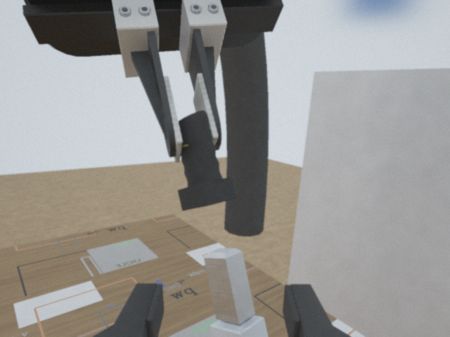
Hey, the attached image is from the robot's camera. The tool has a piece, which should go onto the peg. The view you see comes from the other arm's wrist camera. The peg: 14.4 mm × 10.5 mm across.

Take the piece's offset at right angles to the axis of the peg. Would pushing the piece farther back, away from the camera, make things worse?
No
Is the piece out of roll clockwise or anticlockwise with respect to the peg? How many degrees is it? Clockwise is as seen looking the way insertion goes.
3° clockwise
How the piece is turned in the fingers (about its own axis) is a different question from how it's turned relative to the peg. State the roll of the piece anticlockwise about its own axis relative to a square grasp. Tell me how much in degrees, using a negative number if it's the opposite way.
26
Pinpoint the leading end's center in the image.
(209, 204)
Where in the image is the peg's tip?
(221, 250)
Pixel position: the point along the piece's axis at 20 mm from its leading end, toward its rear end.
(198, 158)
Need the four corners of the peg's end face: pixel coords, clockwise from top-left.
(208, 252), (219, 248), (235, 248), (224, 252)
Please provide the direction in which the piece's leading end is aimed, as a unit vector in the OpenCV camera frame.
[0.23, 0.97, -0.08]
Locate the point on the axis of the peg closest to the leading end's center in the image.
(212, 203)
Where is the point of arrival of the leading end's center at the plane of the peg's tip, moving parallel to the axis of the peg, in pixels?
(219, 256)
